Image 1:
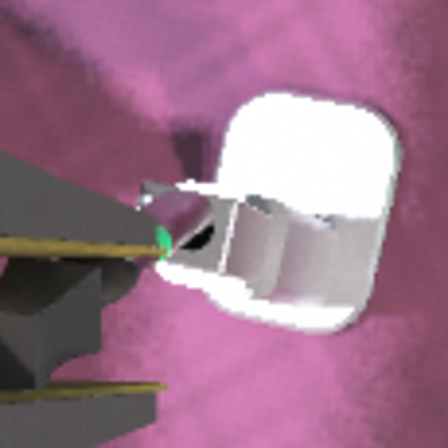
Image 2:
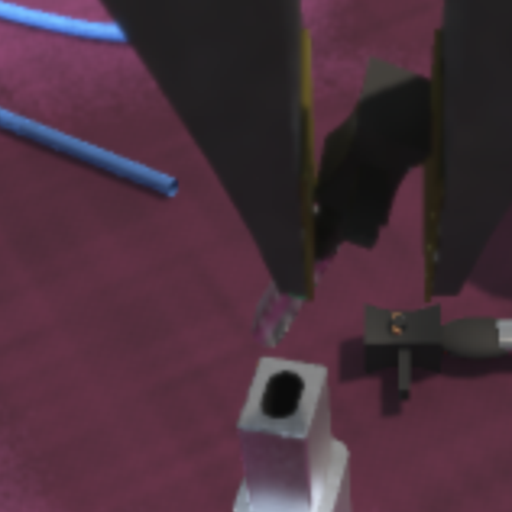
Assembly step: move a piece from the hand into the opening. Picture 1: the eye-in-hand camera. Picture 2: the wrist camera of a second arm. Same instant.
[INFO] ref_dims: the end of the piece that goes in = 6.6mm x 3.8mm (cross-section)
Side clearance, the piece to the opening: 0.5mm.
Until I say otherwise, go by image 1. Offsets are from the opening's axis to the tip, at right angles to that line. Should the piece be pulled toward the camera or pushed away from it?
pushed
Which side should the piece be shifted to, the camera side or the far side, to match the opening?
The far side, 2.6 mm.
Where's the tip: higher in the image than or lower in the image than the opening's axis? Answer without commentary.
higher
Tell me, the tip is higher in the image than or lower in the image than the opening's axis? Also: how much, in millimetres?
2.1 mm higher
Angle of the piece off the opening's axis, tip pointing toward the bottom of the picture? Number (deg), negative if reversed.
-24
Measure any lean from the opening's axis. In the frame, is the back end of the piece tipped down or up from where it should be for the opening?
down
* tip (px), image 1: (185, 208)
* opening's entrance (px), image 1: (181, 227)
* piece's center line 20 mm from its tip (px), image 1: (103, 268)
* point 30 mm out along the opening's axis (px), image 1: (93, 198)
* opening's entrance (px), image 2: (282, 394)
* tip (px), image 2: (268, 323)
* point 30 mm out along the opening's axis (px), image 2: (263, 221)
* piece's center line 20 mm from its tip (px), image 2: (324, 231)
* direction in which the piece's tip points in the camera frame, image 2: [-0.36, 0.42, 0.83]
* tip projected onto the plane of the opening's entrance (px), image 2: (274, 374)
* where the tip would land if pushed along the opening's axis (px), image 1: (208, 216)
